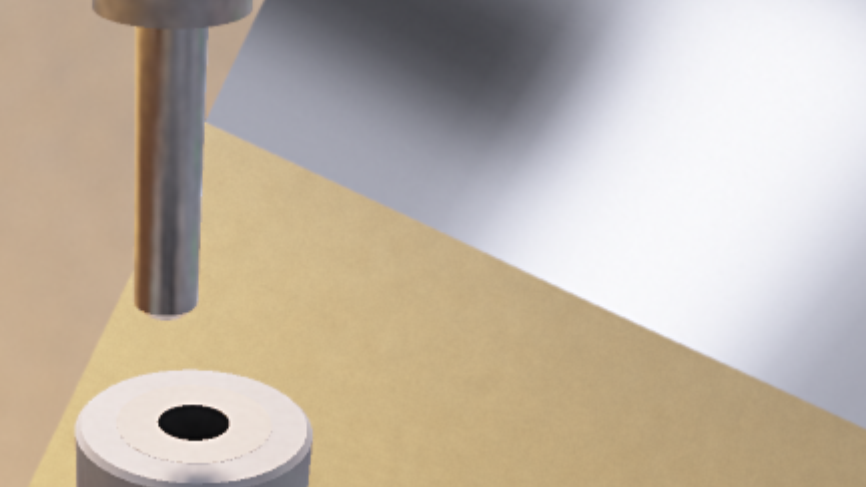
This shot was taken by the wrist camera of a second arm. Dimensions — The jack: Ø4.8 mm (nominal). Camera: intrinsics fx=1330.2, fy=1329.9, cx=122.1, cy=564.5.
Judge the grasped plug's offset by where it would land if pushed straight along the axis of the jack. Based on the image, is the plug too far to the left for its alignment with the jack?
Yes

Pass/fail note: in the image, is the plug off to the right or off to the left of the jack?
Off to the left

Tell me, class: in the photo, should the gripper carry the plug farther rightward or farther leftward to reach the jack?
It should carry it farther rightward.
